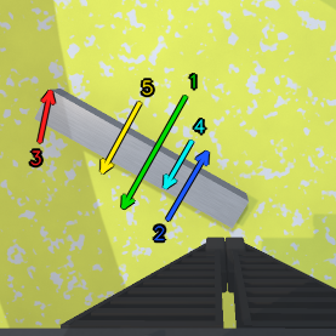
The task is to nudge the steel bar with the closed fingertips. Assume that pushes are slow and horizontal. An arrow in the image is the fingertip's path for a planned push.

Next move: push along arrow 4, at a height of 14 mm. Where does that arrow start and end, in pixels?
From (191, 141) to (165, 186)

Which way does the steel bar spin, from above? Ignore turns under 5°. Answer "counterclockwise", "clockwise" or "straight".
clockwise
